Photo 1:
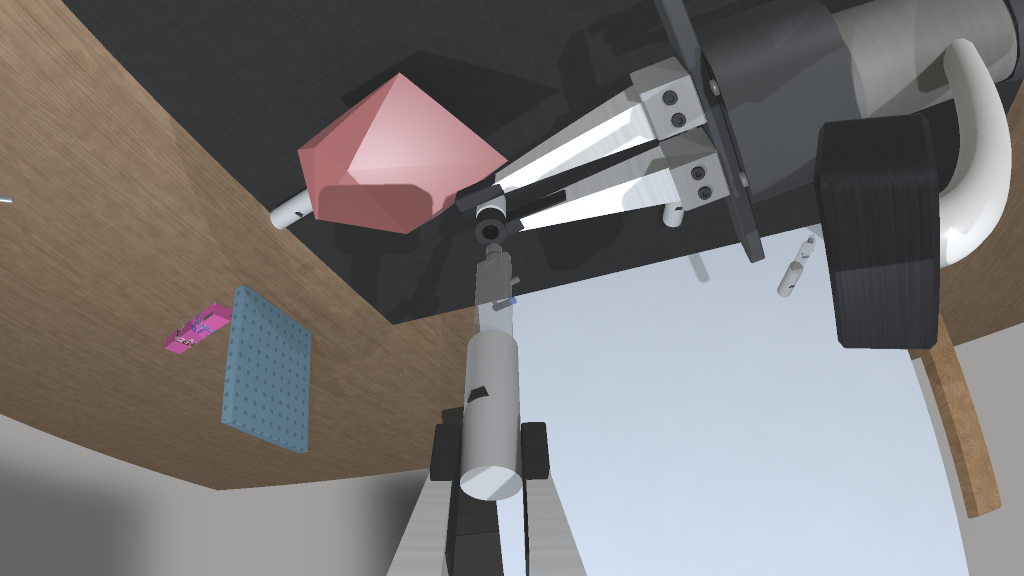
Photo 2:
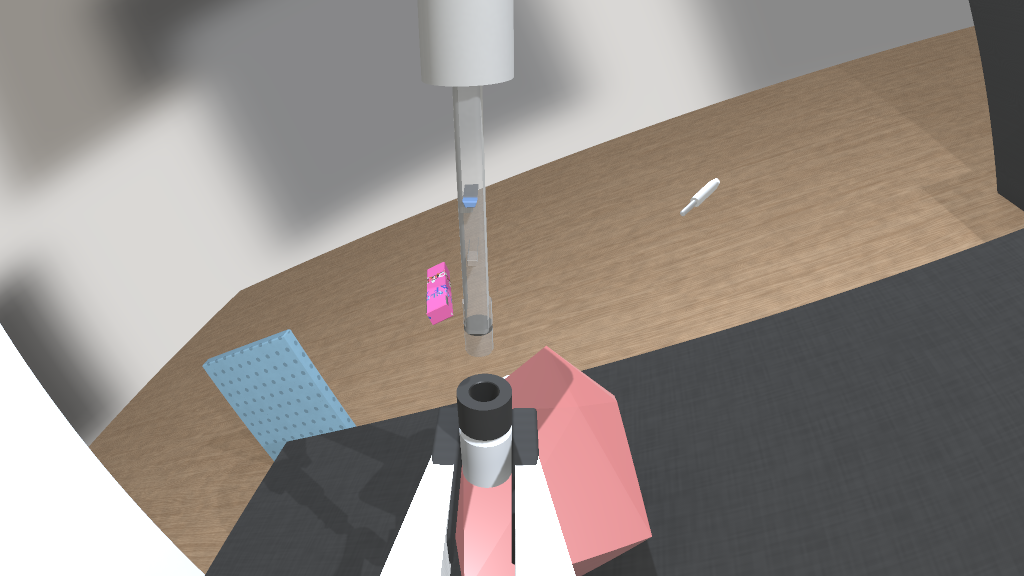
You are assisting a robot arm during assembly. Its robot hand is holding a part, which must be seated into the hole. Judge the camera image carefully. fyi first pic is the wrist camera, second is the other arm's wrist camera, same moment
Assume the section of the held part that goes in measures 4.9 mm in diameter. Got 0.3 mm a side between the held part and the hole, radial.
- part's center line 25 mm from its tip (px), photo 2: x=473, y=216
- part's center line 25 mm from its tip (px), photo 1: x=493, y=297
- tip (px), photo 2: x=479, y=348
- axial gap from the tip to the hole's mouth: 11.0 mm
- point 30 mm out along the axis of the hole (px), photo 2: x=479, y=248

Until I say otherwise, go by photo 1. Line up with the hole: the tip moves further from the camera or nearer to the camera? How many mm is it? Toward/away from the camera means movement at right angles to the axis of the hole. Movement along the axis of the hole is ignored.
0.2 mm further
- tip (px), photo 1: x=494, y=249
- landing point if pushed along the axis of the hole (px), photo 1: x=494, y=232
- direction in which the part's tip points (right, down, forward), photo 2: [0.01, 0.86, 0.52]
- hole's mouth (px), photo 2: x=484, y=391
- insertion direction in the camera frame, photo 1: [-0.02, -0.58, 0.81]
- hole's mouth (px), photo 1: x=490, y=232

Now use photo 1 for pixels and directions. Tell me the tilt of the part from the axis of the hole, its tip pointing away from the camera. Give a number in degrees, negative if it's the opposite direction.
-1

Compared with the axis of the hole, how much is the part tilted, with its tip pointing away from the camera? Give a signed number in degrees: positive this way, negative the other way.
-1
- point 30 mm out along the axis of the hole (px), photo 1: x=489, y=284

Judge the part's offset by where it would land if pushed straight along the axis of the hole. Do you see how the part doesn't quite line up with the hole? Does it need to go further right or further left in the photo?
It needs to go further left.

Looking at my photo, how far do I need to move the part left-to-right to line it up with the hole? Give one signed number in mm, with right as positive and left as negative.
-1.3 mm
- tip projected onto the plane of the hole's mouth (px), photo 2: x=481, y=395
